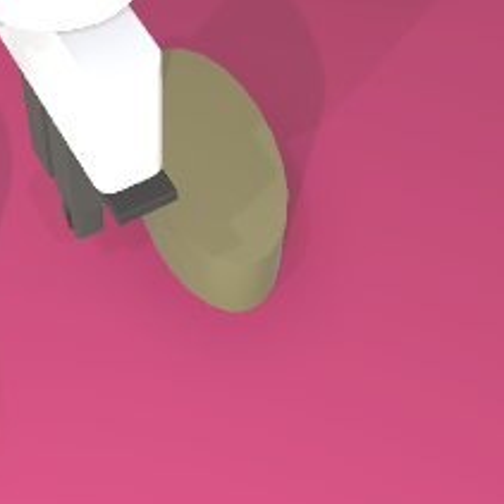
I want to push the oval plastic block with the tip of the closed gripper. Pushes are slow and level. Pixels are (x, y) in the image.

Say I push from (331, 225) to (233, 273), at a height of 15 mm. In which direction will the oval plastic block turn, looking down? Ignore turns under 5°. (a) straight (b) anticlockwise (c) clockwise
c
